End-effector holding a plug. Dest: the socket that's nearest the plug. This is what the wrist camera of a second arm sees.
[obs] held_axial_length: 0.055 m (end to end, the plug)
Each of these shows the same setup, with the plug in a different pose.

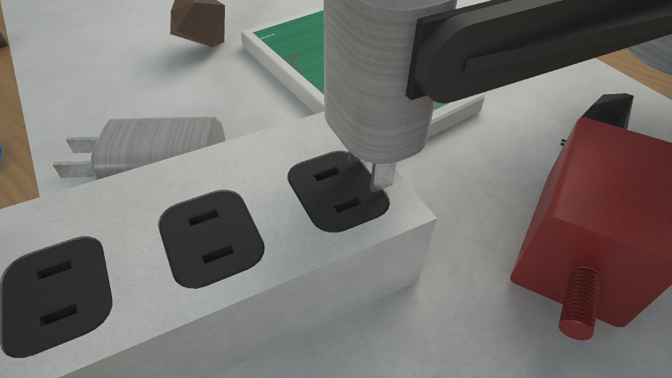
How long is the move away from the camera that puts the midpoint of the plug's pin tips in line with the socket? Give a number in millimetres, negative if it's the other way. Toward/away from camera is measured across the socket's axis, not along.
-5.2

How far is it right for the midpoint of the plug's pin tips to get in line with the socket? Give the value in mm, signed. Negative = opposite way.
-8.7
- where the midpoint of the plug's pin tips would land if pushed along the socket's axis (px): x=369, y=176
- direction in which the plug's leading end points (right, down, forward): [-0.01, 0.67, 0.74]

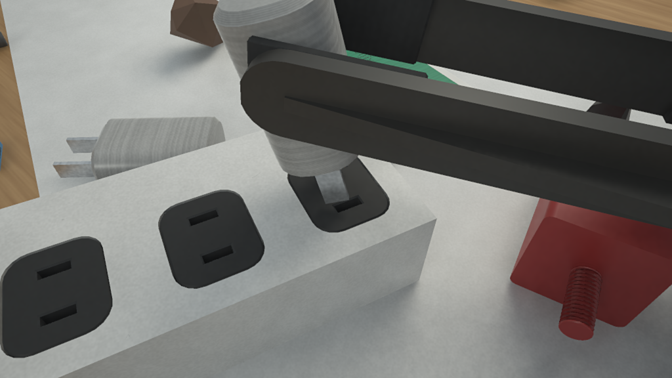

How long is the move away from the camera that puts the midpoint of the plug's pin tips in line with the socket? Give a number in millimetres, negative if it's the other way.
0.0

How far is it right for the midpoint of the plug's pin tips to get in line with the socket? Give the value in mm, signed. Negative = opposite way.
0.0
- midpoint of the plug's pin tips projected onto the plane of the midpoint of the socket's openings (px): x=337, y=188
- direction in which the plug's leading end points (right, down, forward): [0.24, 0.68, 0.70]

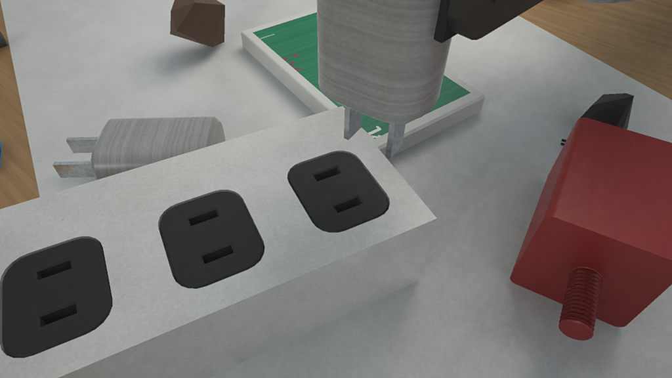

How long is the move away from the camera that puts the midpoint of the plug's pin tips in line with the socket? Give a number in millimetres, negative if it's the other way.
-6.4

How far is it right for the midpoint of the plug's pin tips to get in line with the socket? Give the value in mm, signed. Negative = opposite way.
-8.8
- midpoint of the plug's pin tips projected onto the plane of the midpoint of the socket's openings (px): x=369, y=173
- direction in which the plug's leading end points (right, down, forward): [-0.01, 0.68, 0.73]

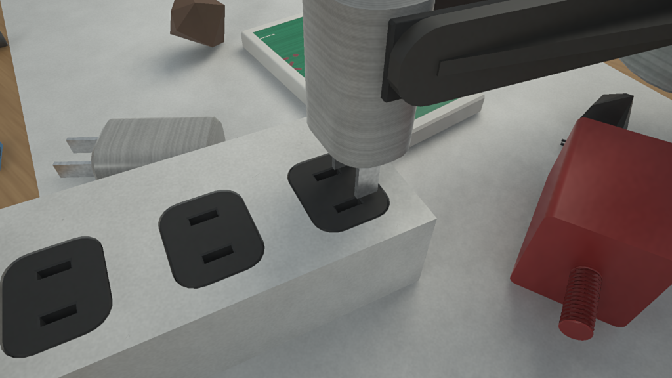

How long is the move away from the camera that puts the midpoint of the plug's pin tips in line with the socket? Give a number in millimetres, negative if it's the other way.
-2.6

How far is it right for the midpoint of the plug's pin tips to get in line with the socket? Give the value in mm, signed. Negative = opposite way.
-4.5
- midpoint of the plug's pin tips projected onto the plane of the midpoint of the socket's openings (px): x=353, y=181
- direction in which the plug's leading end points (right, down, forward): [-0.01, 0.70, 0.71]

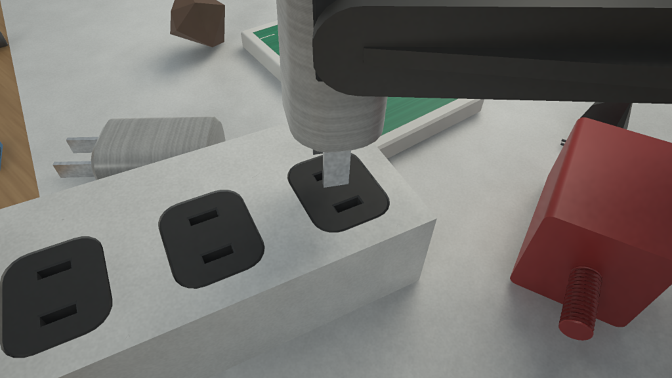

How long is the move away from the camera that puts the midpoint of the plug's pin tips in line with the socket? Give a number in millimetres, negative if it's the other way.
1.2

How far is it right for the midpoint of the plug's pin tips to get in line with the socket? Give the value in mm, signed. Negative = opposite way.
2.1
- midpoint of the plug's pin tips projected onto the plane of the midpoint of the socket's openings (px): x=329, y=191
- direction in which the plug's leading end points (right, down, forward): [-0.03, 0.71, 0.70]

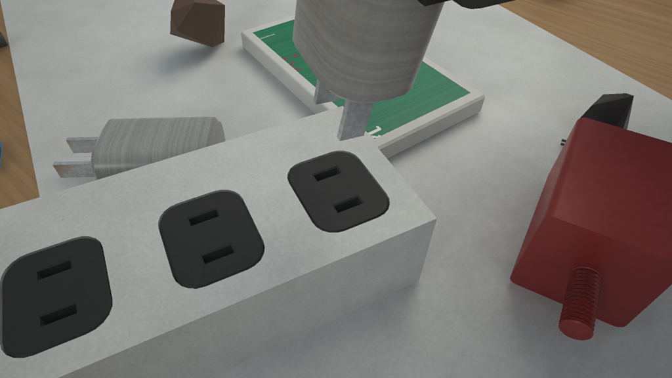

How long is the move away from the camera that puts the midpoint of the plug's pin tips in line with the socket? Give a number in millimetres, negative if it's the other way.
0.1

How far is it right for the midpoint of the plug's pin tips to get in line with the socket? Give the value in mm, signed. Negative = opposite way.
0.2
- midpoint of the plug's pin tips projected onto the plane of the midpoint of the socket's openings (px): x=336, y=188
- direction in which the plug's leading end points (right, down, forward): [-0.17, 0.62, 0.77]

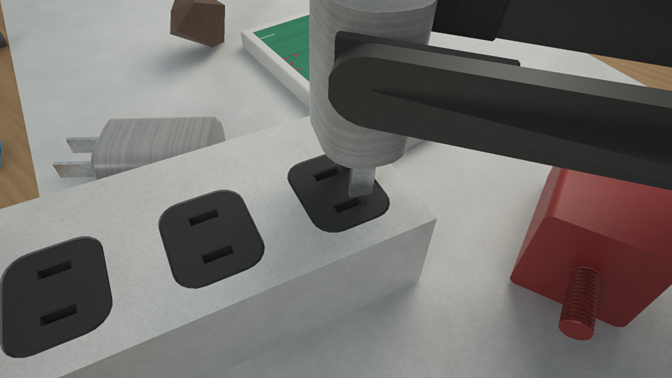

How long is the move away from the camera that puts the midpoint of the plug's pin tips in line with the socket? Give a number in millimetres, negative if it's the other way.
-2.7

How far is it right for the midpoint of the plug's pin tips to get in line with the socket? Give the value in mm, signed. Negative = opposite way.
-4.1
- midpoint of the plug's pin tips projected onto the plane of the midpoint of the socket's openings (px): x=352, y=181
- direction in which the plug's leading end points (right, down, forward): [-0.04, 0.69, 0.73]
